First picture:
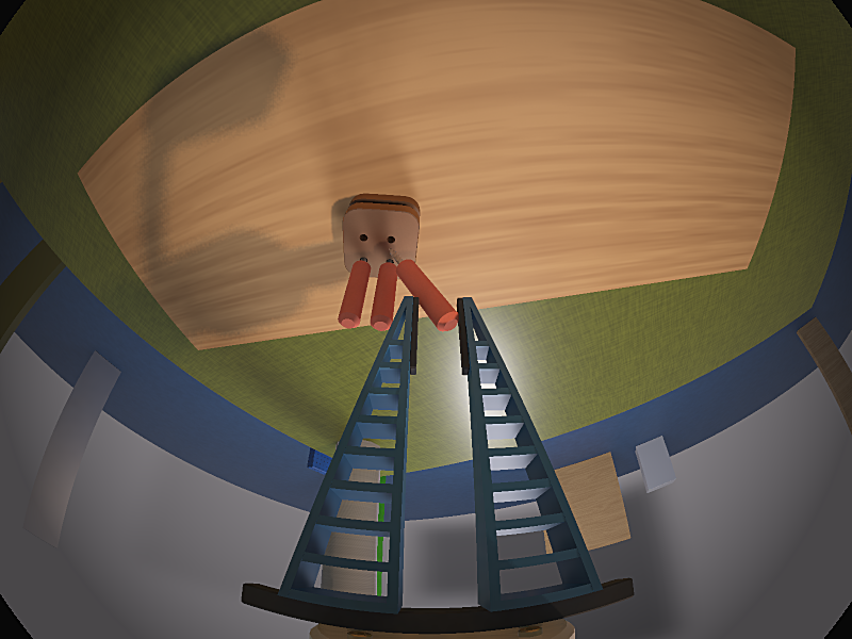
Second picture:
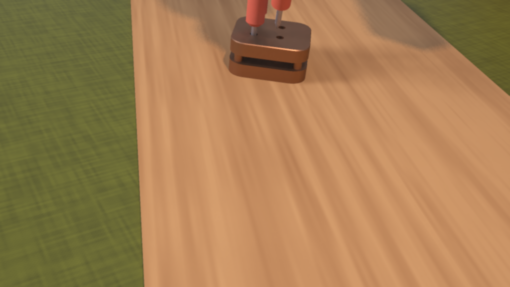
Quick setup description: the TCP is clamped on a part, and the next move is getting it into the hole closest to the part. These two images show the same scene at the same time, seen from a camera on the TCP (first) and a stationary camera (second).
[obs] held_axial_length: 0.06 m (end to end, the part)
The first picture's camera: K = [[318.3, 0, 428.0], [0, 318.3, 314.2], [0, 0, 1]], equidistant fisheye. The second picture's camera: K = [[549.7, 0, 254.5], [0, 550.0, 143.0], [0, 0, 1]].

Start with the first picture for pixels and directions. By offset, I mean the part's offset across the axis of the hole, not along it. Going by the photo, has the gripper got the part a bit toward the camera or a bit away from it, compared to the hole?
A bit away from the camera, 2.3 mm.
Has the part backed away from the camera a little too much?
Yes
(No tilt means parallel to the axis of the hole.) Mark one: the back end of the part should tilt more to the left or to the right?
left
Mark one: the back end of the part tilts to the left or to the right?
right
